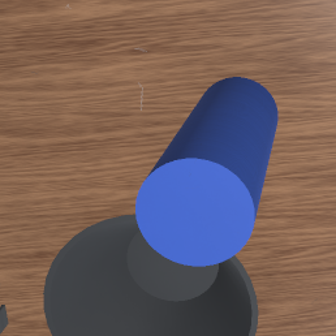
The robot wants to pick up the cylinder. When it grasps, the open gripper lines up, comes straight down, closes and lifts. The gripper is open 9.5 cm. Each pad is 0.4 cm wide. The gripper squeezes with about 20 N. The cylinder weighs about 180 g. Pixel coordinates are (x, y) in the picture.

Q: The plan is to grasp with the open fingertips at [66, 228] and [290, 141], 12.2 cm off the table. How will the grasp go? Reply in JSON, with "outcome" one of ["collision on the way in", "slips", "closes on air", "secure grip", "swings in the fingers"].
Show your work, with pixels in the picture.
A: Way in: clear.
Between the pads: nothing. They close 0.3 cm short of it.
Answer: {"outcome": "closes on air"}
